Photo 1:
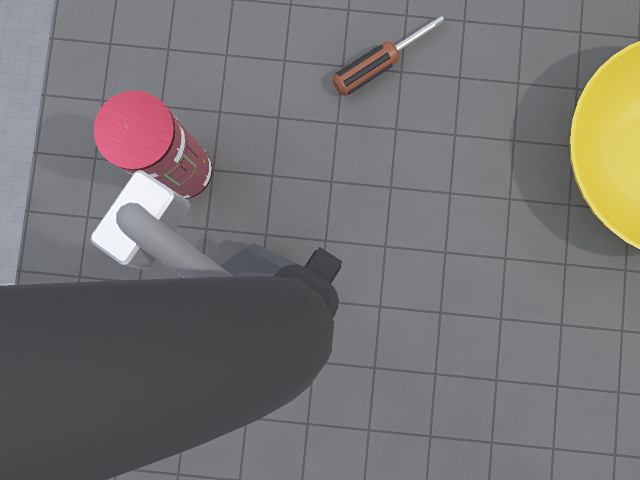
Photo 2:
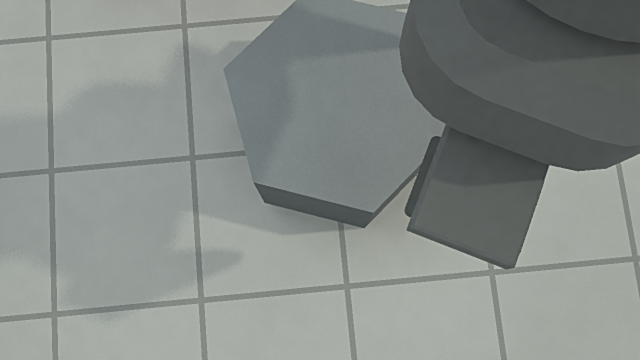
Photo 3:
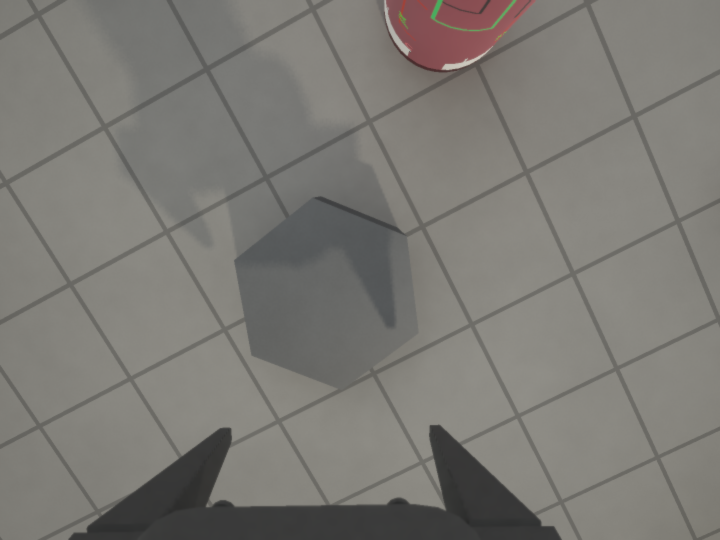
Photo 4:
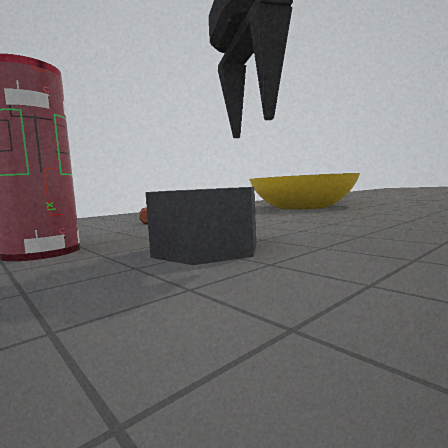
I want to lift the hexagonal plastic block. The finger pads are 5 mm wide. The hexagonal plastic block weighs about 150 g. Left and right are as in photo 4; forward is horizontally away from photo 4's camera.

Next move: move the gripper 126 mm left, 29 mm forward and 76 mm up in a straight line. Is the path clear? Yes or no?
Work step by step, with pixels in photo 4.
Path of the gripper's tip: [250, 130] to [79, 43]
Height above the table: 82 mm to 158 mm
Nothing is in the way.
Answer: Yes
